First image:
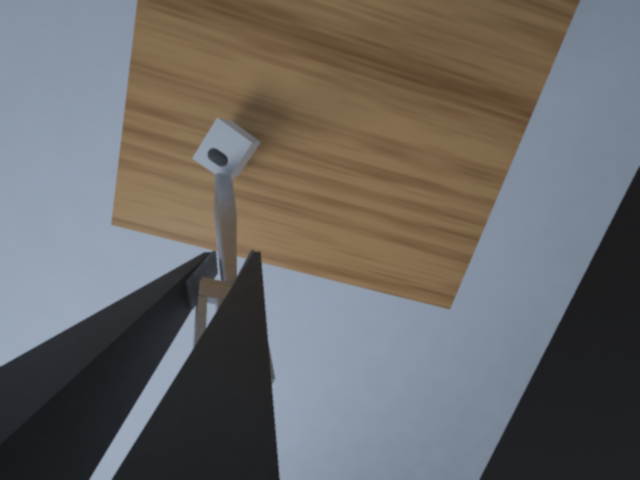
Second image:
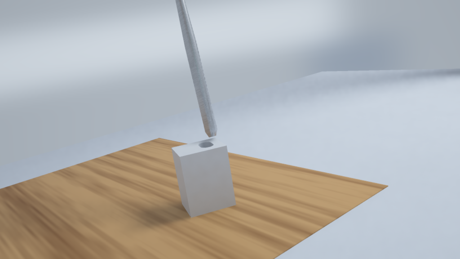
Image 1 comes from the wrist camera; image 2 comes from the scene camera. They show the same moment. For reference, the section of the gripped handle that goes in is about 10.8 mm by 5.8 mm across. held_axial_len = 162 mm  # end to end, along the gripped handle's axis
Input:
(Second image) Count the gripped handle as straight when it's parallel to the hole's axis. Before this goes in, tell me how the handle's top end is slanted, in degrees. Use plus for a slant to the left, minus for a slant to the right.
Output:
+4°
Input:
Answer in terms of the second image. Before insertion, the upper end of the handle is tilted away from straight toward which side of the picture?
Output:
Left
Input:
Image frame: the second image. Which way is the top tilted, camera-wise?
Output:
Away from the camera.
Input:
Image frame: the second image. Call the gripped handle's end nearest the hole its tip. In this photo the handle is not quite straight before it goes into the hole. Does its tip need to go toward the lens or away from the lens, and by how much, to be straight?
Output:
Away from the lens, 16°
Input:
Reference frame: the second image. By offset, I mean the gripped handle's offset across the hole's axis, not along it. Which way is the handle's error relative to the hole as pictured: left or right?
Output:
Right
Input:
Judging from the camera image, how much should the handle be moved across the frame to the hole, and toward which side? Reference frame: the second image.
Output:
5.2 mm toward the left
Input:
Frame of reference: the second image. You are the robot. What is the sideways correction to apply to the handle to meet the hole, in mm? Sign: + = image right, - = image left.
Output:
-5.2 mm
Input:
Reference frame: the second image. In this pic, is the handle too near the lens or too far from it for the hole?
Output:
Too far
